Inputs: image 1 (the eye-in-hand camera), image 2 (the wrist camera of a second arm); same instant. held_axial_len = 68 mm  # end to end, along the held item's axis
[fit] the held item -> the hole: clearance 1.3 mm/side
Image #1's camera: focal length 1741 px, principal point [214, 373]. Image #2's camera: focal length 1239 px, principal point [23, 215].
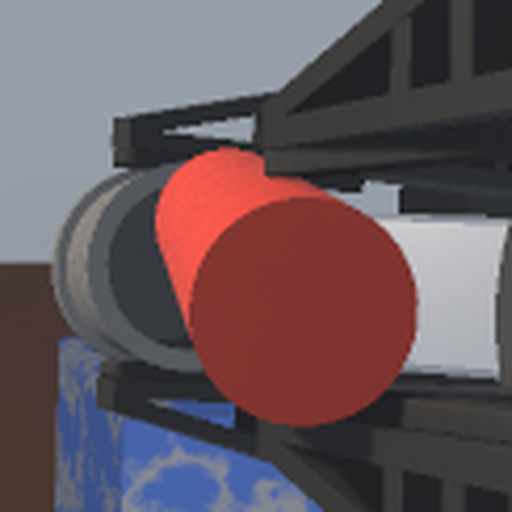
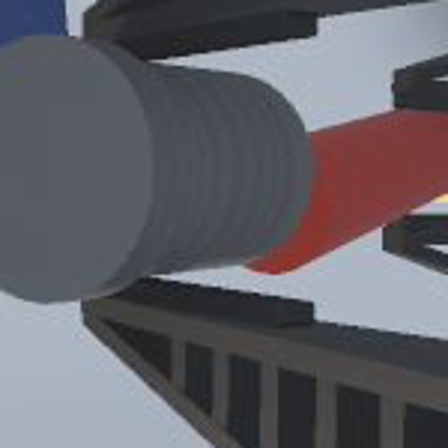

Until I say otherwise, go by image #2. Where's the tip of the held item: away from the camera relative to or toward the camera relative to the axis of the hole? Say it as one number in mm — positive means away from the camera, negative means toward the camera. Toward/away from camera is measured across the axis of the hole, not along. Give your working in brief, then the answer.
Tip at [267, 210], hole at [223, 169]
Gap along the axis ≈ 5.1 mm
Pushed straight in, it lands at [246, 211]
Its miss has a component of 21.5 px toward the camera
Scale that way ≈ 7.63 px/mm
Offset = 21.5 / 7.63 = 2.8 mm
Answer: -2.8
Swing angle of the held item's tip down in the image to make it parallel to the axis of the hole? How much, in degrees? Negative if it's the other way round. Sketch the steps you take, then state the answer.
Tip at [267, 210]
50 mm back along its center line: [397, 161]
If it were straight, that would be at [425, 202]
The difference has a component of 41.8 px up in the image
At about 6.64 px/mm, that's 41.8 / 6.64 = 6.3 mm
Its rear end leans asin(6.3 / 50) = 7° that way, so its tip points down in the image
Answer: -7
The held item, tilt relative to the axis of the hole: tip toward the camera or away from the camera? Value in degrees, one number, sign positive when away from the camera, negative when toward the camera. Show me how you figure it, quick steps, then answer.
Tip at [267, 210]
50 mm back along its center line: [397, 161]
If it were straight, that would be at [425, 202]
The difference has a component of 25.6 px away from the camera
At about 6.47 px/mm, that's 25.6 / 6.47 = 4.0 mm
Its rear end leans asin(4.0 / 50) = 5° that way, so its tip points toward the camera
Answer: -5
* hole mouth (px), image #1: [191, 266]
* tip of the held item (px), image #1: [228, 222]
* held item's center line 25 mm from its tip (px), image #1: [249, 246]
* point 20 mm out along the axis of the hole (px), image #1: [220, 265]
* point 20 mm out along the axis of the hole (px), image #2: [301, 169]
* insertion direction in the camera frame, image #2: [-0.63, 0.03, -0.78]
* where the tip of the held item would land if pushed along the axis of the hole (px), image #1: [221, 224]
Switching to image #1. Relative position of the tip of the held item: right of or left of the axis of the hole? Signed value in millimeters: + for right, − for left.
3.3
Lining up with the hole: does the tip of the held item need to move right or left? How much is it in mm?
3.3 mm left
